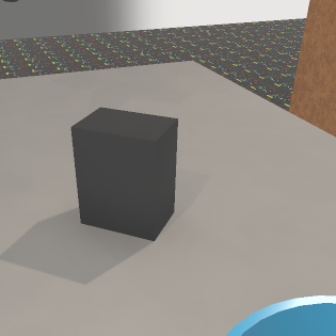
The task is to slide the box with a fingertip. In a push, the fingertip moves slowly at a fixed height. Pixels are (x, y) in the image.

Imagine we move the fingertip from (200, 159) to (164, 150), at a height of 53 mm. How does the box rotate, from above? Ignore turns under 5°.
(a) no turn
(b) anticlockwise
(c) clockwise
b
